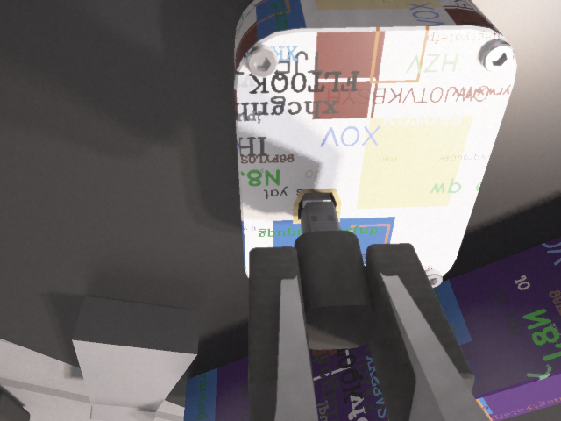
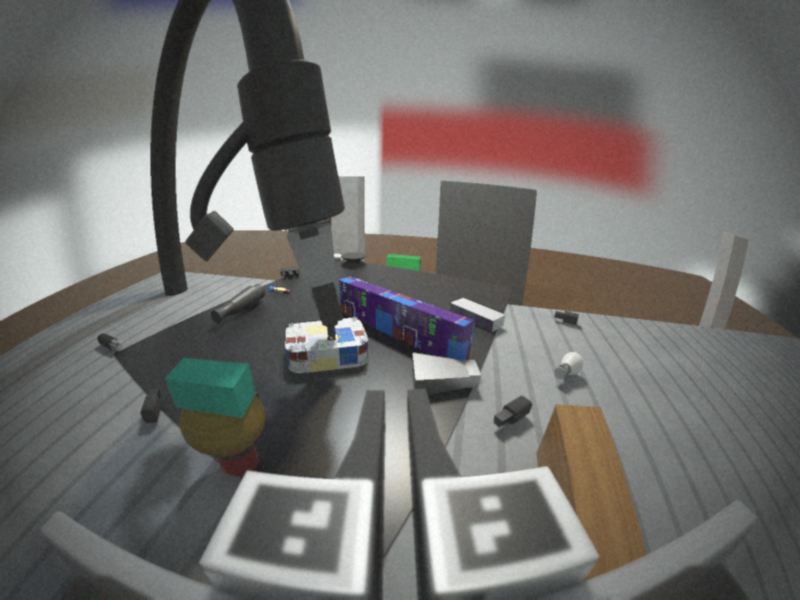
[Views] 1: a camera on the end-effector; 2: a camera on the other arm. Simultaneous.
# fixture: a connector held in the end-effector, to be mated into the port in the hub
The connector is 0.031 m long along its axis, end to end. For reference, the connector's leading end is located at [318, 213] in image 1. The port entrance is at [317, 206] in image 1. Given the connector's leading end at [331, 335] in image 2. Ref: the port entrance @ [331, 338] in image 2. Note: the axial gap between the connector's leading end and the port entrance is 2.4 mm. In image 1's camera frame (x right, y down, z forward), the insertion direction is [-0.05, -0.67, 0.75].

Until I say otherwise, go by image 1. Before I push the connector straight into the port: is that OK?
Yes. It's lined up and straight, so push it straight in.
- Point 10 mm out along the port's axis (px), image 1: [322, 236]
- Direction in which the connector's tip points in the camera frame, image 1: [-0.05, -0.67, 0.74]
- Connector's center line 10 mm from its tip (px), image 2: [330, 325]
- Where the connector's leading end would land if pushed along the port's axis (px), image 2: [331, 338]
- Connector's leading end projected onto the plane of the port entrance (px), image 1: [317, 206]
